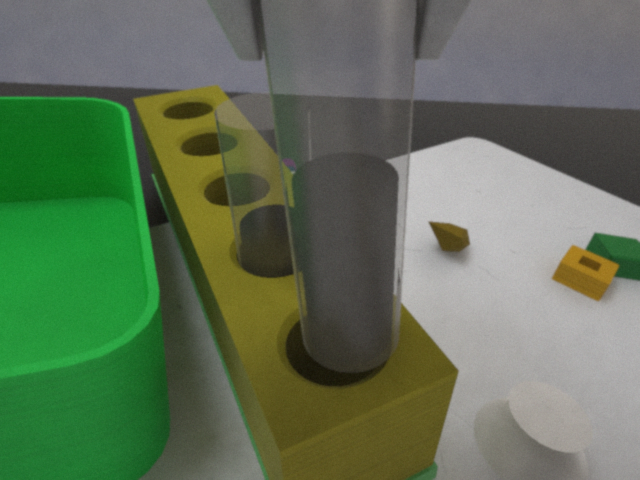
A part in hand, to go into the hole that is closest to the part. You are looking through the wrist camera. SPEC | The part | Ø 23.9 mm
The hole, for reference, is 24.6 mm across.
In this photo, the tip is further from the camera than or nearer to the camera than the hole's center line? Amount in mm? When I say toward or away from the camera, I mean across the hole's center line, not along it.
0.9 mm further
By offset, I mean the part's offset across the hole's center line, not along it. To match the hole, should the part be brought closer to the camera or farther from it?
Closer
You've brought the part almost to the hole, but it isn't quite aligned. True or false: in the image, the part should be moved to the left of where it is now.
True
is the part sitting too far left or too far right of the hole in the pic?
too far right
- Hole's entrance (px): (334, 339)
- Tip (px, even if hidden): (350, 334)
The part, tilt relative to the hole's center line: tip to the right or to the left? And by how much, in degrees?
3 degrees right
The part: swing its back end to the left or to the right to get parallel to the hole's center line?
Right
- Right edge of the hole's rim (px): (383, 340)
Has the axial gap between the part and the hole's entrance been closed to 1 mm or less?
Yes
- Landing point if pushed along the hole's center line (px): (350, 336)
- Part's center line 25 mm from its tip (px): (347, 258)
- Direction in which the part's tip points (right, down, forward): [0.06, 0.78, 0.62]
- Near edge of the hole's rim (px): (332, 381)
